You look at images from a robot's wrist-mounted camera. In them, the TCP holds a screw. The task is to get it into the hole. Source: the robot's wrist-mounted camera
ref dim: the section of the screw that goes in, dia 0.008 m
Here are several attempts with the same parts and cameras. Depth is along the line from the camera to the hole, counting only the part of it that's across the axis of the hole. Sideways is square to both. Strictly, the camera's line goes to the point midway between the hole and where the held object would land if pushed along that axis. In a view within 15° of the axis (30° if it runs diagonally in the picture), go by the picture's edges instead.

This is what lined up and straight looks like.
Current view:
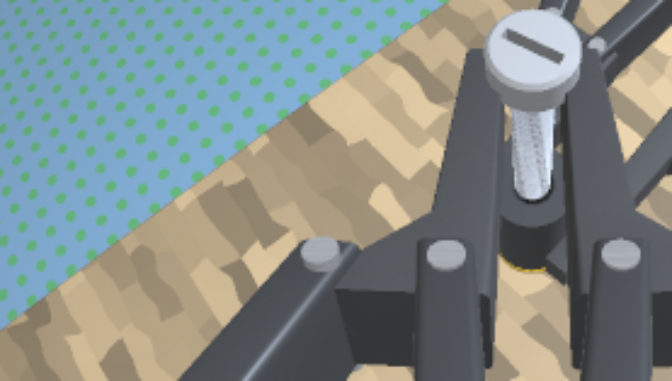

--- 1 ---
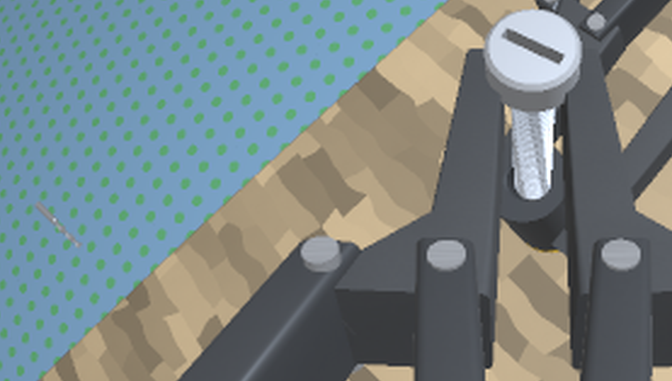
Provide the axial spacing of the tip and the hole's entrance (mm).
0.9 mm

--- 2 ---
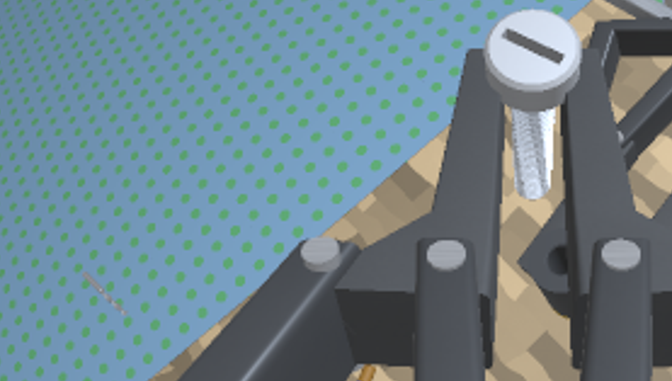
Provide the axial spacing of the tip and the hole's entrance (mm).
56.6 mm
